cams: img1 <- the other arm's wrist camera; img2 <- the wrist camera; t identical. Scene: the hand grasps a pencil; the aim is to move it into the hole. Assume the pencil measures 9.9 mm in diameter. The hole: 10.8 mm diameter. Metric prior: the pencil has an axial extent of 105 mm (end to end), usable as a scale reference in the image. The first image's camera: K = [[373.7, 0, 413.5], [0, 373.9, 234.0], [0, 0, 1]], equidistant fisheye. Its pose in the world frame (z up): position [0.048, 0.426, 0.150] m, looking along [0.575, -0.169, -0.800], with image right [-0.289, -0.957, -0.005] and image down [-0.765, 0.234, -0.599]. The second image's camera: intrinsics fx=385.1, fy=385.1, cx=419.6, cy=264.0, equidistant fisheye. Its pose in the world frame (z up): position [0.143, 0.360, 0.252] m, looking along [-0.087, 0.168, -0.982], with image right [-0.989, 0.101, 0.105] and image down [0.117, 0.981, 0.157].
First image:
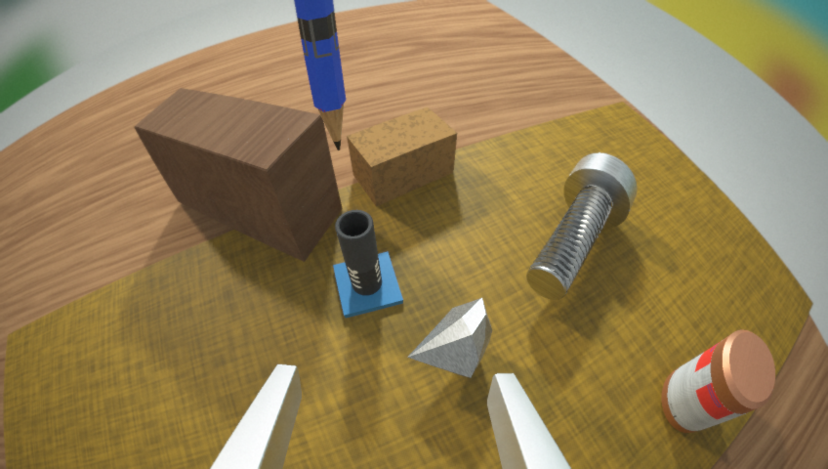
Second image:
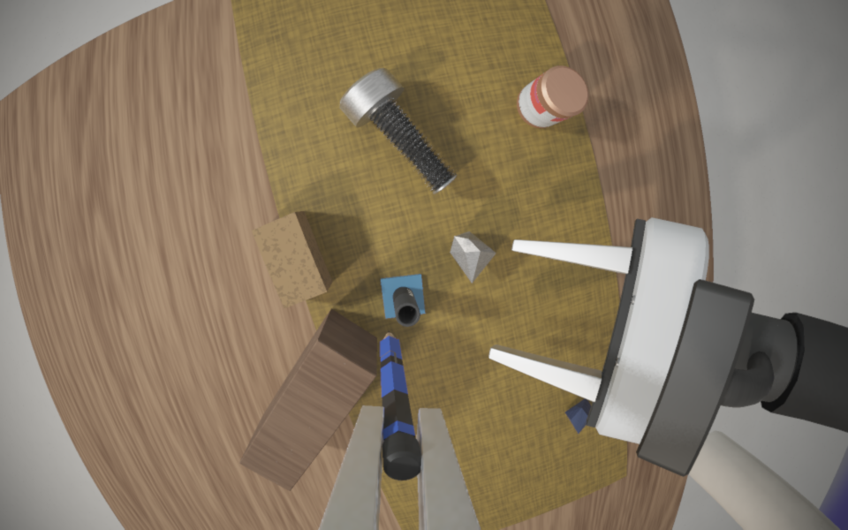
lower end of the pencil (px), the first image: (338, 149)
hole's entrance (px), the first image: (354, 223)
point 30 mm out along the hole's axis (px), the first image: (341, 162)
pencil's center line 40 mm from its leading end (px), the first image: (319, 39)
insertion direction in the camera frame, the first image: [0.01, 0.60, 0.80]
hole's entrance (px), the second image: (407, 314)
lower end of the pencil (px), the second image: (388, 332)
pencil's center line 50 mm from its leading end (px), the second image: (393, 375)
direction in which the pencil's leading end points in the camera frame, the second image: [-0.11, -0.16, 0.98]
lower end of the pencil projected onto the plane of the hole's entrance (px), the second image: (387, 317)
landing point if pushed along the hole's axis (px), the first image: (348, 201)
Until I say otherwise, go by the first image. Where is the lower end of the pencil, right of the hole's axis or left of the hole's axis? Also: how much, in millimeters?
0 mm
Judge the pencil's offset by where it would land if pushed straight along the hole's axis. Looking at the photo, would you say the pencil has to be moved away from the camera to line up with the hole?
No
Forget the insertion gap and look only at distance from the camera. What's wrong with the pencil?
Too far from the camera.
